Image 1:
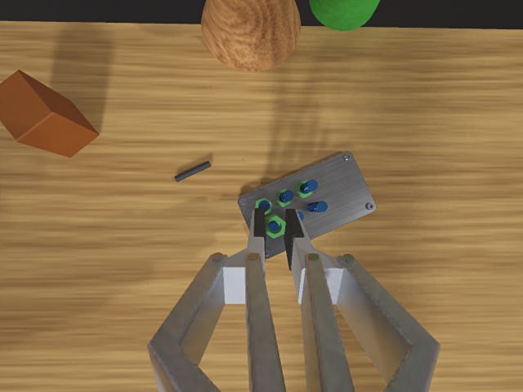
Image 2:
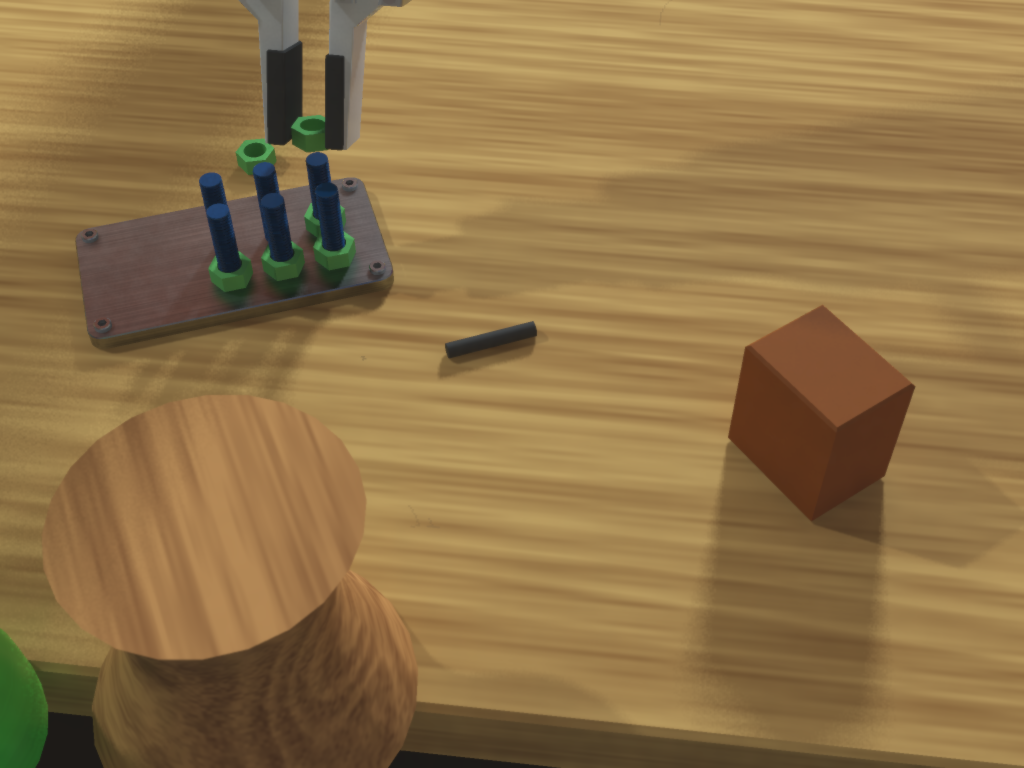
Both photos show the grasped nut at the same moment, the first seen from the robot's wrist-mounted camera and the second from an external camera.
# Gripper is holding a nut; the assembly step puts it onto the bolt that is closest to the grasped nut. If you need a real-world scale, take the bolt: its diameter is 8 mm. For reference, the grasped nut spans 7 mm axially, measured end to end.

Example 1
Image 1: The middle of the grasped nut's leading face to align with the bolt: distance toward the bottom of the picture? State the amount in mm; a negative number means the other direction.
2.7
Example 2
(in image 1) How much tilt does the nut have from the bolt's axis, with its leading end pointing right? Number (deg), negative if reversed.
0.7
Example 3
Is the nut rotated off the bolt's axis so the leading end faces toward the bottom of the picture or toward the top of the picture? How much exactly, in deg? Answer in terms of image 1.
Up, 10.8°
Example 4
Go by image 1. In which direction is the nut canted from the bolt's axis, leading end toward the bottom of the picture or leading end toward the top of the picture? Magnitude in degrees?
Up, 10.8°
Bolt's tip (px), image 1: (274, 227)
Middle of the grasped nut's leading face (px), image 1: (274, 224)
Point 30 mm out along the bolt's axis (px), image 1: (278, 231)
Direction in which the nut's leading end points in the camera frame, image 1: [-0.01, -0.12, 0.99]
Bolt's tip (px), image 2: (316, 158)
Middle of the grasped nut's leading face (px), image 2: (313, 142)
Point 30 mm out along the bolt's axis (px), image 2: (306, 88)
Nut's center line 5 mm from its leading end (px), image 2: (313, 129)
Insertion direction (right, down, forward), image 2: [0.00, 0.65, 0.76]
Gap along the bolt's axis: 9.5 mm
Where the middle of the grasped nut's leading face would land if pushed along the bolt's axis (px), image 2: (317, 164)
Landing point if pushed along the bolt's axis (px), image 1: (273, 223)
